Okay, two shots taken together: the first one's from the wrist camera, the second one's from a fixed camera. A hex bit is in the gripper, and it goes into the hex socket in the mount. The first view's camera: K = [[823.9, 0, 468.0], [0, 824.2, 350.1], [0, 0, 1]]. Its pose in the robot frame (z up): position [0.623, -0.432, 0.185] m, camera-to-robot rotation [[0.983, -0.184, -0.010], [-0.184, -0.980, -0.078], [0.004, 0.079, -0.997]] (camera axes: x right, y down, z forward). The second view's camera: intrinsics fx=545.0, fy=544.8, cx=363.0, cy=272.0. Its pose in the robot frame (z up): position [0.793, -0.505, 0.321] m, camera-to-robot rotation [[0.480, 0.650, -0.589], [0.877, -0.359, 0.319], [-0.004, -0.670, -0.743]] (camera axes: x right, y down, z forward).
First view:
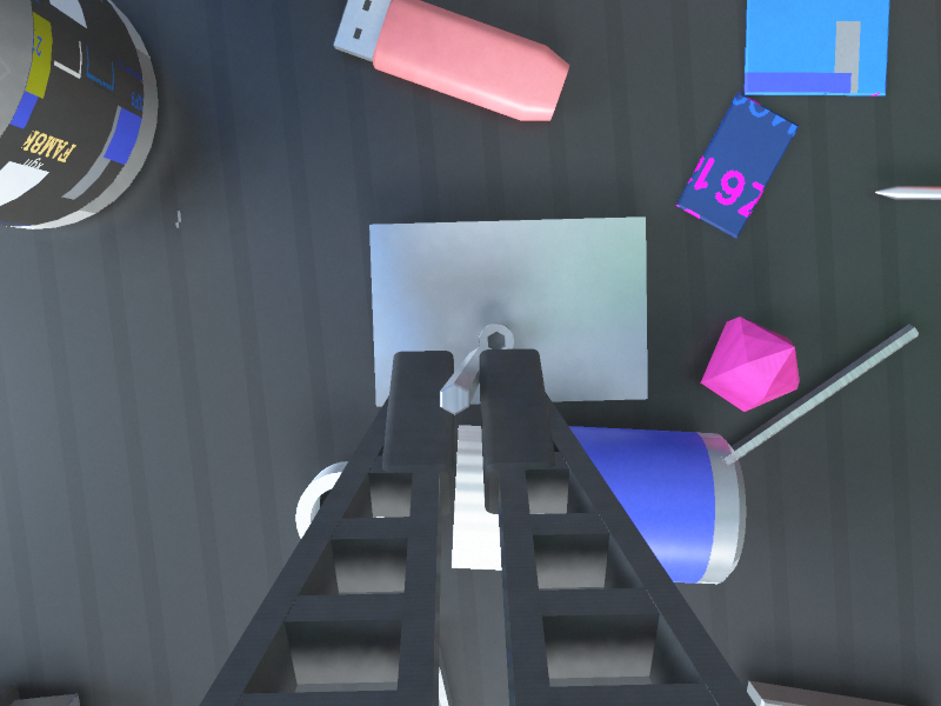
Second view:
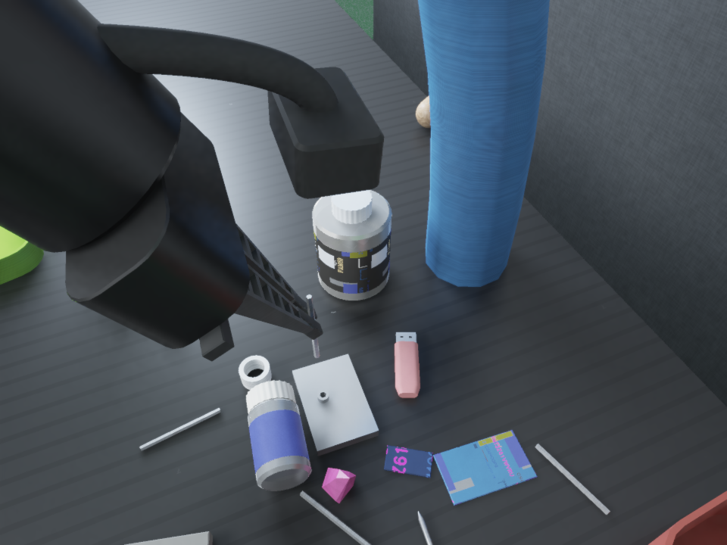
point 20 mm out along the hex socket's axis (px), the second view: x=321, y=378
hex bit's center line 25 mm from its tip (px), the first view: x=469, y=373
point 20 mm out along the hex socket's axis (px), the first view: x=500, y=348
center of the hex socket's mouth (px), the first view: x=496, y=341
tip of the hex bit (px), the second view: x=317, y=356

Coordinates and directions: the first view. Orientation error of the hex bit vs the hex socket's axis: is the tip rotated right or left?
right

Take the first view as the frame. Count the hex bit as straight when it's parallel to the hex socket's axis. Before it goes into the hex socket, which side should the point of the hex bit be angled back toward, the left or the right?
It should be angled back toward the left.
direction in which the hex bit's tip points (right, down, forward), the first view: [0.06, -0.08, 1.00]
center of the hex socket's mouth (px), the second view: x=323, y=394
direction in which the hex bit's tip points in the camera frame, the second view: [0.02, 0.72, 0.70]

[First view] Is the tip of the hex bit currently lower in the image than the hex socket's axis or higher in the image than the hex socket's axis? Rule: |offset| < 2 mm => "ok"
ok
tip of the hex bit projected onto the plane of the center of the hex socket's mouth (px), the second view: x=321, y=389

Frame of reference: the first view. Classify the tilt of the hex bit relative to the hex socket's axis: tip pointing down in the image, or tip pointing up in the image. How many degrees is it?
0°
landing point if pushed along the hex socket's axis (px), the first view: x=475, y=342

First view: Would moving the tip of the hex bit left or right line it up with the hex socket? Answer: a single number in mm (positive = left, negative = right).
-4.4
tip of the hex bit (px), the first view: x=478, y=357
